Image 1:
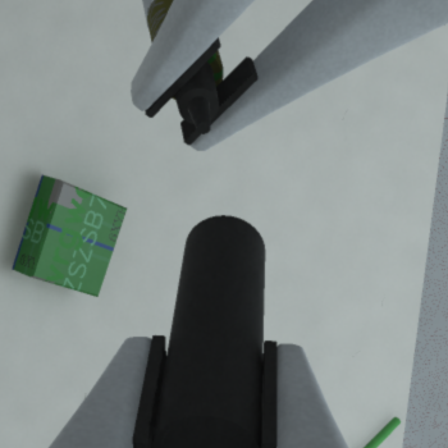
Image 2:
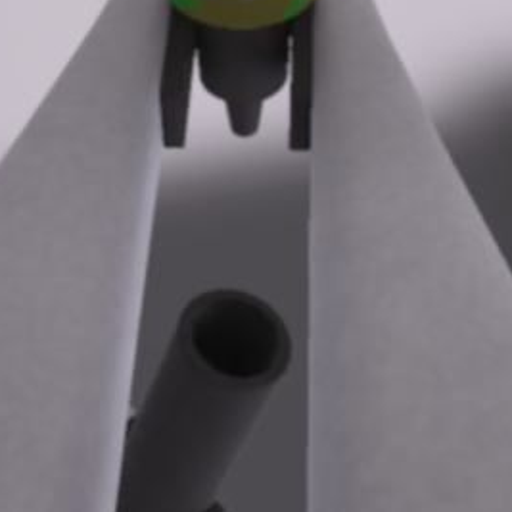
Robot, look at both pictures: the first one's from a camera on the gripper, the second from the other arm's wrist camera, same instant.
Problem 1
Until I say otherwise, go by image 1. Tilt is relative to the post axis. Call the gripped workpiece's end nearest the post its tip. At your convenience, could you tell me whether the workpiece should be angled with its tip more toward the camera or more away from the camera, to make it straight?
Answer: Toward
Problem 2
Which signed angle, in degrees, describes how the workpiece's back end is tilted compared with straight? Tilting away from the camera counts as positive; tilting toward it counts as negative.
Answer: -14.4°
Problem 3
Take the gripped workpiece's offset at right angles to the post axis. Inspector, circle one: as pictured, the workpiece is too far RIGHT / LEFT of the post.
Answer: Left
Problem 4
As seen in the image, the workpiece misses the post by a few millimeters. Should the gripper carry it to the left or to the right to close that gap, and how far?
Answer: To the right, 1 mm
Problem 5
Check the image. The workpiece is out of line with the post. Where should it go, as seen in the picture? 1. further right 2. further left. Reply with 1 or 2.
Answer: 1
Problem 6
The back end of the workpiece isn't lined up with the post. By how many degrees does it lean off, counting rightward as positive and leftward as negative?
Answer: -9.4°
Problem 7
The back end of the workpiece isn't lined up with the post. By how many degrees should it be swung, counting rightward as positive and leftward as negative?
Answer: +9.4°
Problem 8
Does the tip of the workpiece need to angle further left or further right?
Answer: Further left
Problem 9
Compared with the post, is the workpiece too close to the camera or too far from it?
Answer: Too close
